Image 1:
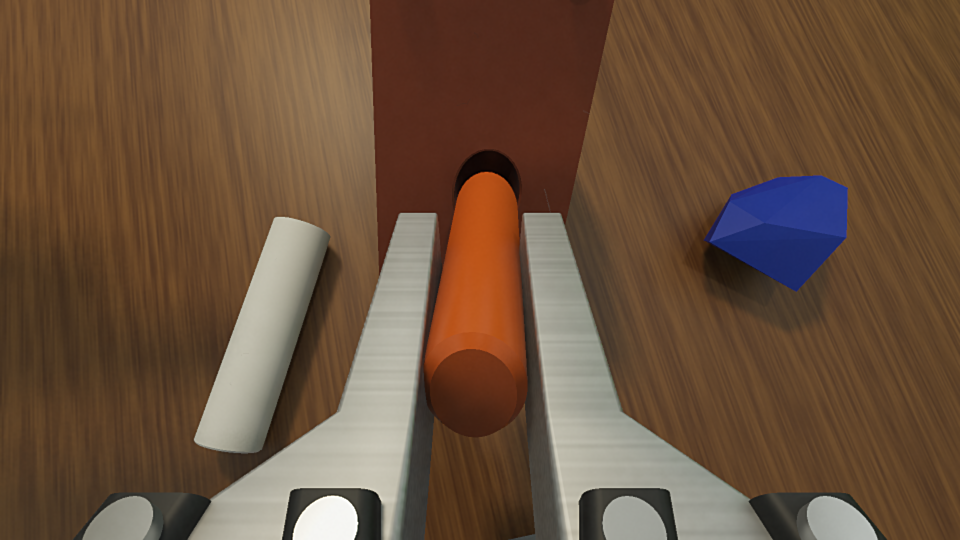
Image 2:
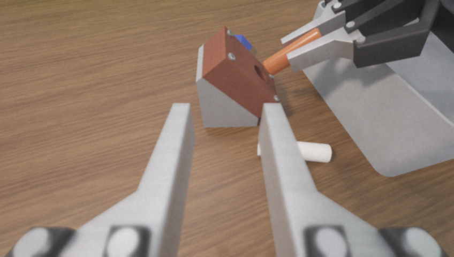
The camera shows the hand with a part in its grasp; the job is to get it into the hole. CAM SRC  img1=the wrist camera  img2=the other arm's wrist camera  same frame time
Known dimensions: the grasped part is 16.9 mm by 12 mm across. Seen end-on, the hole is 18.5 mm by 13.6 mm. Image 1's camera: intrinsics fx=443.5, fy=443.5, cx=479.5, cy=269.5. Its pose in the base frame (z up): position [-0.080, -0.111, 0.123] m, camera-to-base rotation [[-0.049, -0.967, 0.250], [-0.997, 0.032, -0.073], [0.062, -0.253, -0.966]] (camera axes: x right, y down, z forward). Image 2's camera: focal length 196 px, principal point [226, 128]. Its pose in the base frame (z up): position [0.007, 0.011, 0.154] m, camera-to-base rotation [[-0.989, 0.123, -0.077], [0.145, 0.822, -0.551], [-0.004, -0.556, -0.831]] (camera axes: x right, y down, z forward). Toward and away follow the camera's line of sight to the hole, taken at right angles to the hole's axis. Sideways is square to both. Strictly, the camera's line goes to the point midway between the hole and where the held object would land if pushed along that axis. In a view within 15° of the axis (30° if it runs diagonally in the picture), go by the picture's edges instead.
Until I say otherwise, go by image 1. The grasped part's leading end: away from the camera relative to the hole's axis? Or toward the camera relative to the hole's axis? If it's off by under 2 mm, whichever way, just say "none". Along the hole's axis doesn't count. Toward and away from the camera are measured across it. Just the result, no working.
none

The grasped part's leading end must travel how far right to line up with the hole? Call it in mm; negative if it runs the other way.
0

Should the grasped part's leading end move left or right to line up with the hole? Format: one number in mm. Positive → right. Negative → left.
0

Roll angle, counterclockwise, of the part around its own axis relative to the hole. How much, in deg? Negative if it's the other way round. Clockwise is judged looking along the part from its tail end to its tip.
+5

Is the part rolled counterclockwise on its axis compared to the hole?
yes

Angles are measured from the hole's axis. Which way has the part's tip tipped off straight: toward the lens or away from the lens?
Toward the lens, by 2°.

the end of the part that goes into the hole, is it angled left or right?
right

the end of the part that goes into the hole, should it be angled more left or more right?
left
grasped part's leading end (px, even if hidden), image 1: [486, 210]
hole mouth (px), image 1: [486, 194]
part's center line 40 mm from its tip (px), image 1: [476, 359]
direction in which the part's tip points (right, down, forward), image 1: [0.04, -0.56, 0.83]
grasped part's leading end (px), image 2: [267, 69]
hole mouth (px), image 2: [260, 73]
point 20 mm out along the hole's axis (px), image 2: [280, 59]
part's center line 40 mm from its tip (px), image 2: [313, 41]
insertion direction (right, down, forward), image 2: [-0.73, 0.40, 0.56]
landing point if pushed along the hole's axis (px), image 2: [260, 73]
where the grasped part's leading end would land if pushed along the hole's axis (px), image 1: [486, 196]
